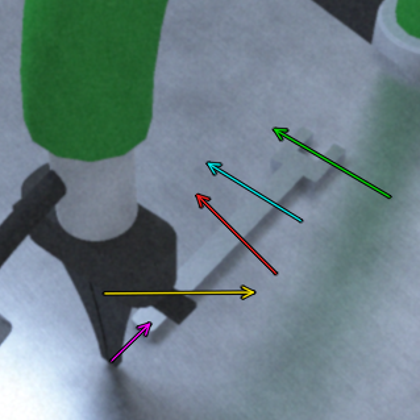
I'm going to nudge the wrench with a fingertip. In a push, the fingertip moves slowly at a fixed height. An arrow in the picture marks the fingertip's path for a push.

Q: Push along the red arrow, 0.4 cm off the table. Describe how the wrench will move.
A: It slides, and turns clockwise by about 30° (seen from above).
